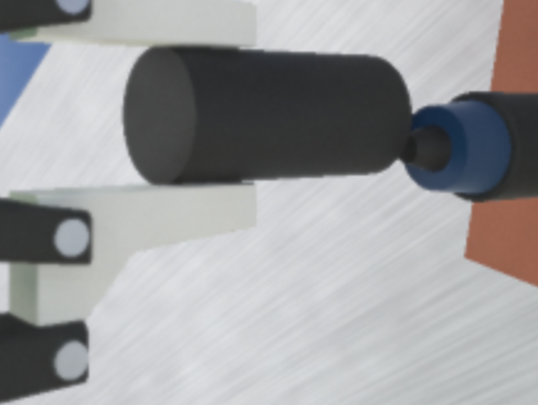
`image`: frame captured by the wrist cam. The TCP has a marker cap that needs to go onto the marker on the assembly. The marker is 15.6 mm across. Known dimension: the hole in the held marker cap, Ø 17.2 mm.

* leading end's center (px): [368, 114]
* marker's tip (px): [406, 149]
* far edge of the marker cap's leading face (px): [328, 116]
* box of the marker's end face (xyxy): [395, 134, 417, 163]
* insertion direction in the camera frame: [0.83, 0.00, 0.55]
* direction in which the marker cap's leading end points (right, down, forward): [0.83, 0.00, 0.55]
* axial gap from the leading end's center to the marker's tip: 0.2 mm
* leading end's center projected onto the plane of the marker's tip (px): [369, 114]
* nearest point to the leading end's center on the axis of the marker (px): [405, 149]
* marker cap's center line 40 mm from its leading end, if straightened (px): [162, 115]
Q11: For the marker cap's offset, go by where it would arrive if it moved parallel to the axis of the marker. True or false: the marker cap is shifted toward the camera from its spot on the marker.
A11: False
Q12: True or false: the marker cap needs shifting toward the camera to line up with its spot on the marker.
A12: True
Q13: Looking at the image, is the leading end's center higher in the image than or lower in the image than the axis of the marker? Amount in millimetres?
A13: higher, 5.6 mm
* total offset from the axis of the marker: 9.8 mm
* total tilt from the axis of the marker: 0°
